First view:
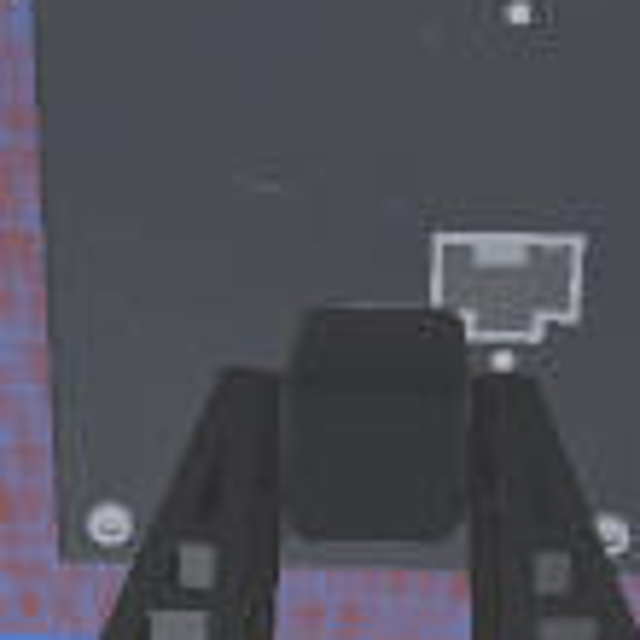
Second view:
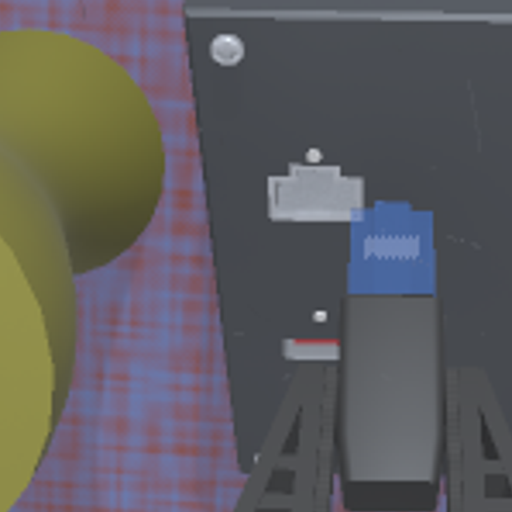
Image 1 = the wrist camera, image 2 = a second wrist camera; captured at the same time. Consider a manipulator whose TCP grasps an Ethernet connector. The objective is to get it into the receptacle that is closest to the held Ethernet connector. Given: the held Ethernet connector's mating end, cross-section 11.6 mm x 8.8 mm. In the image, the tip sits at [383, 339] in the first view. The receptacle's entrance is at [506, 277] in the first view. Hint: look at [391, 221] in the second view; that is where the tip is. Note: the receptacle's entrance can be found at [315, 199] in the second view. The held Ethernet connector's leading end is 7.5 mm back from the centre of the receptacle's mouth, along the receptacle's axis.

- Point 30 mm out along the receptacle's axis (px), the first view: [519, 434]
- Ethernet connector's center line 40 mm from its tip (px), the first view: [374, 463]
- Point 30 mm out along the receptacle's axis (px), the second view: [305, 355]
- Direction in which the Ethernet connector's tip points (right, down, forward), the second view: [0.01, -0.88, 0.47]
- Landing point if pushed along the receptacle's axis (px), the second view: [392, 185]
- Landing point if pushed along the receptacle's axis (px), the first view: [384, 303]

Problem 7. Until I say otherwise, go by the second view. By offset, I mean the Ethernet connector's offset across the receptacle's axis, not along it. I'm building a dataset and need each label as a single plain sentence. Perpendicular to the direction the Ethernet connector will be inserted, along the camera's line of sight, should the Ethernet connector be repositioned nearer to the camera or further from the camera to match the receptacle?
It should be repositioned further from the camera.

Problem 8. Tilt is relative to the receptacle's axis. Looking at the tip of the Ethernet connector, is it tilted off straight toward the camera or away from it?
Toward

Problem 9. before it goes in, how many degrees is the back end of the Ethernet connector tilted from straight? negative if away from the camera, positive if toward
-13.6°

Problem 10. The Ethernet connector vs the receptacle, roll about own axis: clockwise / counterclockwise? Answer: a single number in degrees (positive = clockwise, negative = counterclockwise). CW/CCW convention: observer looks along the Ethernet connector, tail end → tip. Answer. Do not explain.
0.0
